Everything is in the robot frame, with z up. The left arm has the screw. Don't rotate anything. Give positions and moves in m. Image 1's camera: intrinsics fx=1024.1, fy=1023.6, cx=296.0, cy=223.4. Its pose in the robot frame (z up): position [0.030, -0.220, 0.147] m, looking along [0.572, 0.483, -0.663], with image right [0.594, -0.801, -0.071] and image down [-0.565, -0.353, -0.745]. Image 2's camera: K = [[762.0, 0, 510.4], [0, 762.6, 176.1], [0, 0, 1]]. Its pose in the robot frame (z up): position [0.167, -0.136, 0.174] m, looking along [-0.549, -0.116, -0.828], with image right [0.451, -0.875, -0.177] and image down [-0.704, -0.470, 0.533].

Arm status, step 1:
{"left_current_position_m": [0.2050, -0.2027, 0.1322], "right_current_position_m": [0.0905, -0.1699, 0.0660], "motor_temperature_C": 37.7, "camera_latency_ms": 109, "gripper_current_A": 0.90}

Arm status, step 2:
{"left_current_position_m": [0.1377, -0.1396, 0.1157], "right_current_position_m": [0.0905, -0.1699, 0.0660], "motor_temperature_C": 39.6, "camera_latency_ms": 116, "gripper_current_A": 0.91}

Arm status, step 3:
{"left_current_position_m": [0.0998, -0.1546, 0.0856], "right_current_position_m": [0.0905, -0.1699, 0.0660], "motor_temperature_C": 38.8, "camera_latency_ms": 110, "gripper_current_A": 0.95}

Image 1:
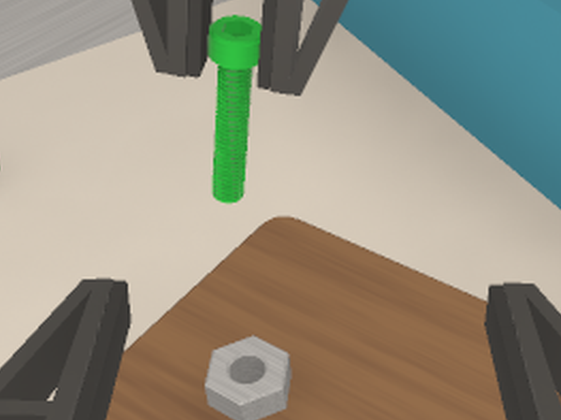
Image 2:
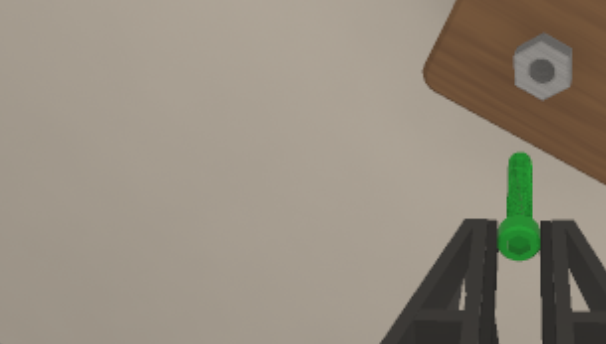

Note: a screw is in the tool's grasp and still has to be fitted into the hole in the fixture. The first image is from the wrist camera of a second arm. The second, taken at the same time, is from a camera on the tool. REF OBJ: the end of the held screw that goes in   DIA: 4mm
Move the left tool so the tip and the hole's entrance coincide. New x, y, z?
[0.0999, -0.1531, 0.0518]

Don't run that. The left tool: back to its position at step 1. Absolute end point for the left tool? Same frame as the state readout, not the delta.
[0.2050, -0.2027, 0.1322]

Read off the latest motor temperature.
38.8 C
